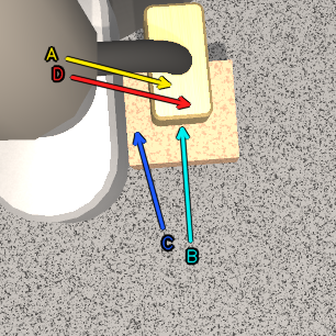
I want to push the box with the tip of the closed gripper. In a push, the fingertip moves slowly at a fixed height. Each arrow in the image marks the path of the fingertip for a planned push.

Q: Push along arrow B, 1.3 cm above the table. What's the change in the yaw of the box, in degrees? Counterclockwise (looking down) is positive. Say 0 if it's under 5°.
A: 0
